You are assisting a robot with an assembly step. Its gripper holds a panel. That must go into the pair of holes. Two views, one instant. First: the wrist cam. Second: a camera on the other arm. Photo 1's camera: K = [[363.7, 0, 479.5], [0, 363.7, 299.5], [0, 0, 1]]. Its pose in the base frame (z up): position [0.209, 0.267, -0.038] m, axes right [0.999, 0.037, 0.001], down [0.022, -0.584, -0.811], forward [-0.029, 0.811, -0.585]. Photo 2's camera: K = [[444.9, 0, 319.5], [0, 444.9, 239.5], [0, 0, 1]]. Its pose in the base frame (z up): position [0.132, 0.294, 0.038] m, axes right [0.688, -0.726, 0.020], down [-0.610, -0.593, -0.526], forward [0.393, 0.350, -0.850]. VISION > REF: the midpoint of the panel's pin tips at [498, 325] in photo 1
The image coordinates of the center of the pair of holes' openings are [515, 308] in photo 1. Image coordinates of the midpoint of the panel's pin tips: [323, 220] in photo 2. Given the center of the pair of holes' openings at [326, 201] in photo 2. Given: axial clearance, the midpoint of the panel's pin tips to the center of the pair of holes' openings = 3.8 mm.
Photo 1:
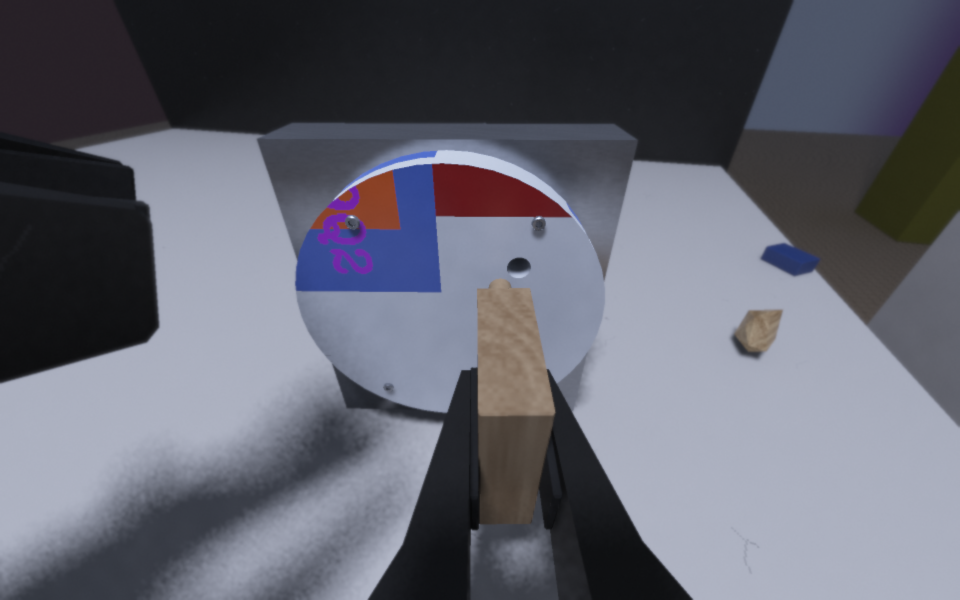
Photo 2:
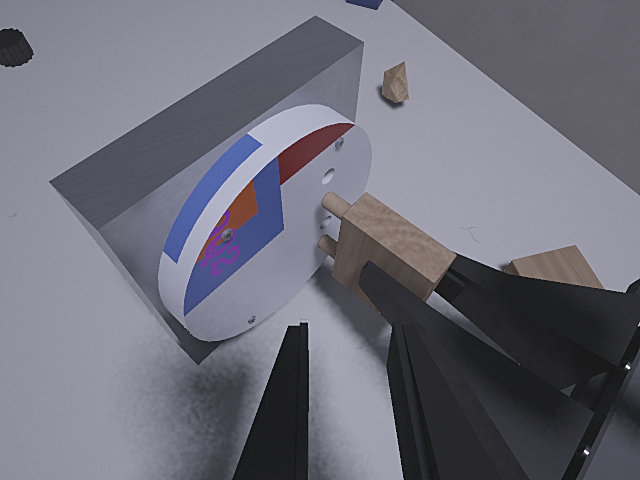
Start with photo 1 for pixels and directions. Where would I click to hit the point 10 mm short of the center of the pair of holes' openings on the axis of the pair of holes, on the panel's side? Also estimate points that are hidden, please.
[517, 327]
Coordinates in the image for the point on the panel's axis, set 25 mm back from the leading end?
[502, 383]
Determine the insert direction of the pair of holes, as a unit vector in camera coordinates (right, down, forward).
[0.01, -0.58, 0.81]
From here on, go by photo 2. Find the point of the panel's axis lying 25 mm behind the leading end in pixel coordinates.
[370, 255]
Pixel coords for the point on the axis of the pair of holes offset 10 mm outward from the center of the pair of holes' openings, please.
[344, 214]
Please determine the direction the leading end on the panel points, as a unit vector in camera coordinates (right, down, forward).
[-0.76, -0.58, 0.30]
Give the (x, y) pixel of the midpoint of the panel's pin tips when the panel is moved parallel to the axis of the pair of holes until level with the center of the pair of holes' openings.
[317, 215]
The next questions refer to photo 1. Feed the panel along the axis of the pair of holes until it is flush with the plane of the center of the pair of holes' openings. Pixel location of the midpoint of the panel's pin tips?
[497, 318]
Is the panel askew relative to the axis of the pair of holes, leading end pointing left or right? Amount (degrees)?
1° left
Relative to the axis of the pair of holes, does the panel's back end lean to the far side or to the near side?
Far side
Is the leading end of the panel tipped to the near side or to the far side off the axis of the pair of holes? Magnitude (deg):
2° to the near side
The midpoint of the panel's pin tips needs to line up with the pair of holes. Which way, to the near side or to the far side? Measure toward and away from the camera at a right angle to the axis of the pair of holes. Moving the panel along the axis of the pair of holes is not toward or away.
Near side
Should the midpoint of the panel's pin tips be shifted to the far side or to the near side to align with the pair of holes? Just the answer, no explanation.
Near side
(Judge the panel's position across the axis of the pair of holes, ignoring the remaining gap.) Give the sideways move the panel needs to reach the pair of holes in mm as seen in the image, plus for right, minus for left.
+6.5 mm
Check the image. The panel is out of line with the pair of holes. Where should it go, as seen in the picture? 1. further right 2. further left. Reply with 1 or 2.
1
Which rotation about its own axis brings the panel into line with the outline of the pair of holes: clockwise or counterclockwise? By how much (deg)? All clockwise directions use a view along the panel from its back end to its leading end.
0°
